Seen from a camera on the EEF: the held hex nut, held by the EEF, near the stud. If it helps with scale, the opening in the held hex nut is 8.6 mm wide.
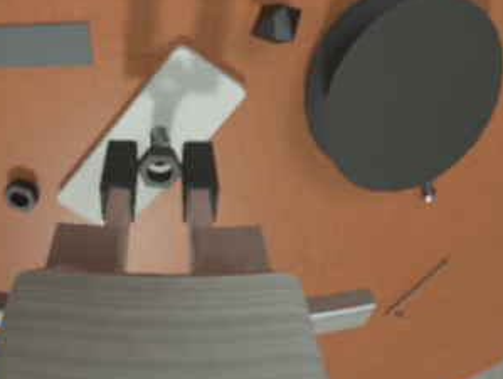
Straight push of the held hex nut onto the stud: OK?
Yes. It's lined up and straight, so push it straight on.
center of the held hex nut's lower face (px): (159, 161)
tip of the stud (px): (159, 157)
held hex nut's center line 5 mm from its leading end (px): (159, 169)
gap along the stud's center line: 2.3 mm
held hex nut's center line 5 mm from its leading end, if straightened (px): (159, 169)
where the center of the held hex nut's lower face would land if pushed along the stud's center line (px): (159, 158)
